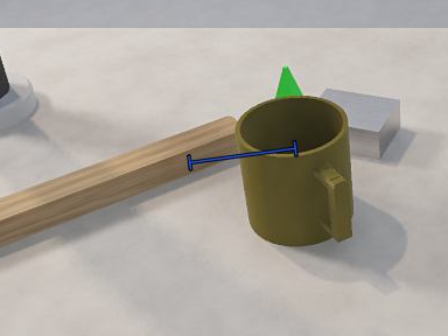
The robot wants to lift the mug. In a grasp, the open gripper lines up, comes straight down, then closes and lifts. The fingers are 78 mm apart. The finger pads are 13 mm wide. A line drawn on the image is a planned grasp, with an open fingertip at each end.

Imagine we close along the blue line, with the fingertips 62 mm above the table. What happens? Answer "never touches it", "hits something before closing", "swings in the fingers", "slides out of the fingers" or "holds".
holds
